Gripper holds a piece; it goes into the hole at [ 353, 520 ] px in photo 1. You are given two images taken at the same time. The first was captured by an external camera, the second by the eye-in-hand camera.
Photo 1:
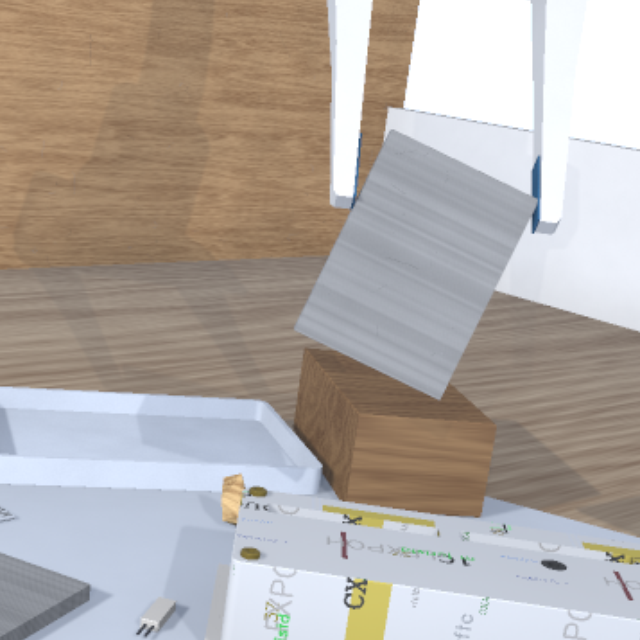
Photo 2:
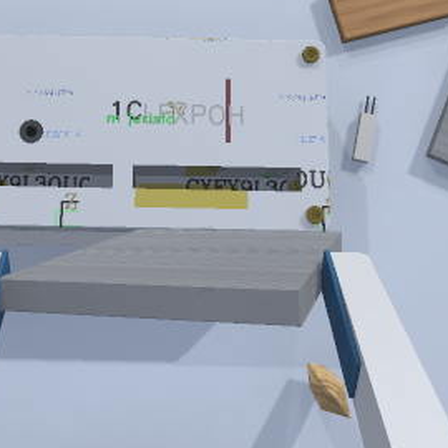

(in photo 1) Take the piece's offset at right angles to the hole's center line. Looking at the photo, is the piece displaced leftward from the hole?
Yes
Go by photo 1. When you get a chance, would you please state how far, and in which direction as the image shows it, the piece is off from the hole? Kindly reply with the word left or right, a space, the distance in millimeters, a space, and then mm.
left 4 mm
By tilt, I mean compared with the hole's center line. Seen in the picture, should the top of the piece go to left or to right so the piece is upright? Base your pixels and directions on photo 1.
left
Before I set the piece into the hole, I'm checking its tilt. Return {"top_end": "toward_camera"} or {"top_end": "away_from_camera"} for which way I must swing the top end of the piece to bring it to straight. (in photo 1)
{"top_end": "toward_camera"}
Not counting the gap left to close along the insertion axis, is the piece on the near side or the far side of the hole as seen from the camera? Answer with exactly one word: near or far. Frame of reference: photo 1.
far
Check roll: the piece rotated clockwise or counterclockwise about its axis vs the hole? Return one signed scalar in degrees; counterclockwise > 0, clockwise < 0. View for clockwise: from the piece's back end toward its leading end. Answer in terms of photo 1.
1.1
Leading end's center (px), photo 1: (366, 364)
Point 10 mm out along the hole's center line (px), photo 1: (358, 491)
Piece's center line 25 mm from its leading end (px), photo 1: (398, 298)
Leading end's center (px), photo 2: (236, 240)
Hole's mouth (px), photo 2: (216, 178)
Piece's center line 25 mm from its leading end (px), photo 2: (213, 255)
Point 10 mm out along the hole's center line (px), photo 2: (219, 174)
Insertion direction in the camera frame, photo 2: [0.00, 0.22, 0.97]
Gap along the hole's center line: 48 mm
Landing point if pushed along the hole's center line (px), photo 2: (223, 246)
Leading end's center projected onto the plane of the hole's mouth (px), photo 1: (346, 496)
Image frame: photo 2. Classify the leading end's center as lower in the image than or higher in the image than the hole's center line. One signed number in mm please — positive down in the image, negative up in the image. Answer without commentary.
22
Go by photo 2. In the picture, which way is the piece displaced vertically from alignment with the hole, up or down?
Down
